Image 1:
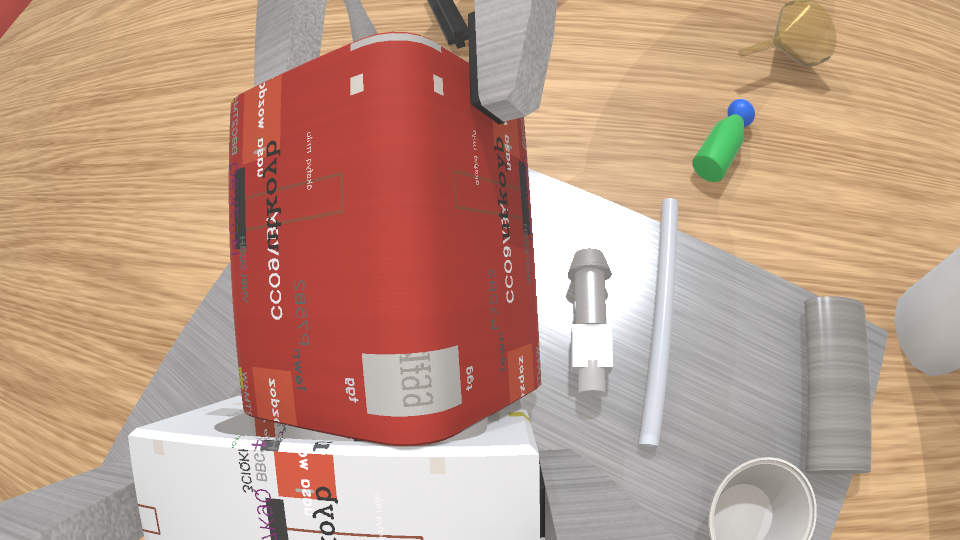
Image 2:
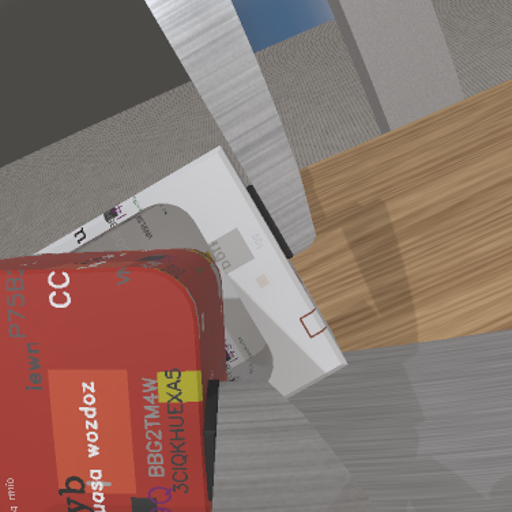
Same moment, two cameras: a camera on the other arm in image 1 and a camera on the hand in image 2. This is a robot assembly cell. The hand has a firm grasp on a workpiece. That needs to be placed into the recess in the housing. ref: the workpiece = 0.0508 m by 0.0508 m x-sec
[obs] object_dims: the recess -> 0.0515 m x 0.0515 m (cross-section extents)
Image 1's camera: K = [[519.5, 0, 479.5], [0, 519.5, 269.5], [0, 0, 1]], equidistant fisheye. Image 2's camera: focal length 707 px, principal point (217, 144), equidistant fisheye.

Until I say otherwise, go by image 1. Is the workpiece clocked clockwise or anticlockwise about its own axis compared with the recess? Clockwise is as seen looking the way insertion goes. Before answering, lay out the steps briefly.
Across its leading end, its midline runs from (316, 390) to (500, 409)
Matched to the recess, that would run from (288, 401) to (513, 395)
So it's rolled about 27° clockwise
Final answer: clockwise
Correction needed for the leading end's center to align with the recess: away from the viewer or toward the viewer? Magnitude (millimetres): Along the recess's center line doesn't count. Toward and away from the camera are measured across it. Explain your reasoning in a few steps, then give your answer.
Image 1: leading end at (396, 400), recess at (366, 410)
Image 2: leading end at (119, 356), recess at (138, 337)
Let g be the gap along the axis, d the offset away from image 1's camera, and s the offset to the right in image 1
s ≈ 6.4 mm
In image 1 it looks 2.0 mm out along the axis: 0.98 g + 0.19 d - 0.01 s = 2.0
In image 2 it looks -1.1 mm across the axis (right is positive): 0.98 d - 0.22 s = -1.1
Solving: g = 2.0 mm, d = 0.3 mm
Final answer: toward, 0.3 mm
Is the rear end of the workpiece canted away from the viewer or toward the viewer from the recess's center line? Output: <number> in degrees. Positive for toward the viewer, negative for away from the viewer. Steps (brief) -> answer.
Leading end at (396, 400)
50 mm back along its center line: (381, 165)
If it were straight, that would be at (390, 168)
The difference has a component of 3.6 px toward the viewer
At about 1.26 px/mm, that's 3.6 / 1.26 = 2.9 mm
Its rear end leans asin(2.9 / 50) = 3° that way, so its leading end points away from the viewer
Final answer: 3
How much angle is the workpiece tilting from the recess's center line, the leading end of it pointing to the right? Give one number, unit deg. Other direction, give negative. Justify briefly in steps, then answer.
Leading end at (396, 400)
50 mm back along its center line: (381, 165)
If it were straight, that would be at (390, 168)
The difference has a component of 9.2 px to the left
At about 4.63 px/mm, that's 9.2 / 4.63 = 2.0 mm
Its rear end leans asin(2.0 / 50) = 2° that way, so its leading end points to the right
Final answer: 2
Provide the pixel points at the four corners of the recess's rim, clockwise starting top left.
(197, 431), (299, 390), (490, 390), (485, 441)
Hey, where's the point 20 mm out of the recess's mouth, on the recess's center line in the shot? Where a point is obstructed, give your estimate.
(362, 316)
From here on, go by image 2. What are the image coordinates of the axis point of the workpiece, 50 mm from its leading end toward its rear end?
(62, 411)
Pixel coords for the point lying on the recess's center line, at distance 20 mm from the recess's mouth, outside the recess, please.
(123, 358)
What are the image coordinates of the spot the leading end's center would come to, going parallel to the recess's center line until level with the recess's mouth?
(120, 354)
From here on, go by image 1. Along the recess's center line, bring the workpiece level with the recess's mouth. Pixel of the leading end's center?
(396, 409)
